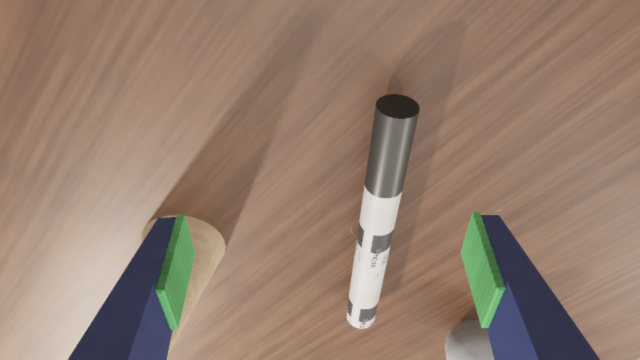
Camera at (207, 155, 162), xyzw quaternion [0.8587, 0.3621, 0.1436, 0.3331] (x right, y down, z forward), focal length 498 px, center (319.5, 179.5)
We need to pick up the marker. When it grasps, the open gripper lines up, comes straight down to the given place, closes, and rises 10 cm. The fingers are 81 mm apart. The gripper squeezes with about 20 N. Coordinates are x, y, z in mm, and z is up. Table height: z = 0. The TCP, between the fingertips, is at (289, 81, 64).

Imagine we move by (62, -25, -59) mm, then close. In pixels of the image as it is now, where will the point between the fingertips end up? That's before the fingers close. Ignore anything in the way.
(378, 225)

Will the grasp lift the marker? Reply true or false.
true

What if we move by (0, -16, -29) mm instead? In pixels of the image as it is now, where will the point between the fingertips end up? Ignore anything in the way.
(293, 192)

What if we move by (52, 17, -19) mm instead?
(462, 240)

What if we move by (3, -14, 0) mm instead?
(301, 259)

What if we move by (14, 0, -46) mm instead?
(351, 158)
